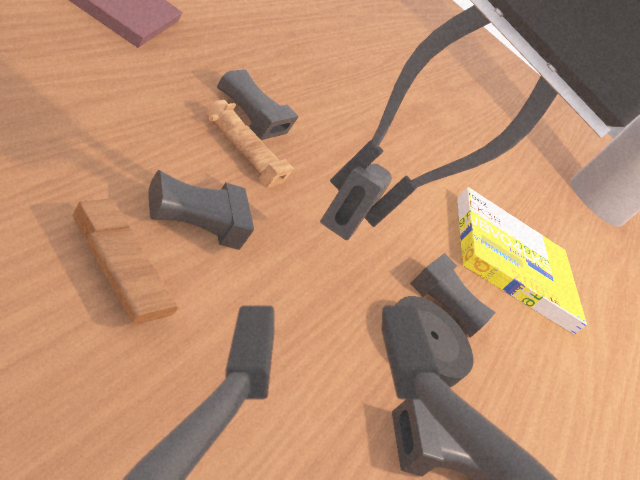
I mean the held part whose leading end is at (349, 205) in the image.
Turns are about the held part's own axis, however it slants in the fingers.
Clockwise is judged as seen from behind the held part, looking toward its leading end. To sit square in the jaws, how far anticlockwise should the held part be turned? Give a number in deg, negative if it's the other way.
13
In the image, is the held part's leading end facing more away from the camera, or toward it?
toward
